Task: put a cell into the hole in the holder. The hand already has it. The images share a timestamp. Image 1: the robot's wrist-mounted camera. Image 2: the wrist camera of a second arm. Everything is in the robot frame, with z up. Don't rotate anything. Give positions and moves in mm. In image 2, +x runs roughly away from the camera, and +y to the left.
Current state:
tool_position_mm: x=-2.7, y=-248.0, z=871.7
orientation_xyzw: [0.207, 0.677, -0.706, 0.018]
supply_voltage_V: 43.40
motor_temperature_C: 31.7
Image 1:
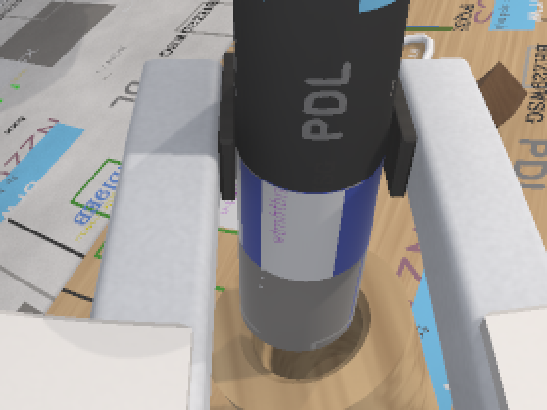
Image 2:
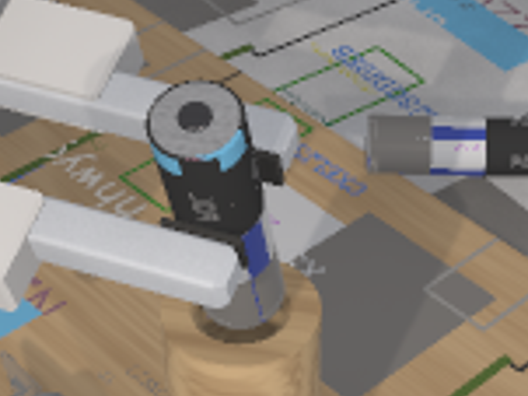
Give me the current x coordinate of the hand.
-2.7
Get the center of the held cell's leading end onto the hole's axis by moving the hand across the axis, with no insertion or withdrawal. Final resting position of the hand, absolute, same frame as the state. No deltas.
x=-2.1, y=-247.4, z=871.7
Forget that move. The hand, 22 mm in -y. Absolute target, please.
x=-2.7, y=-270.0, z=871.7
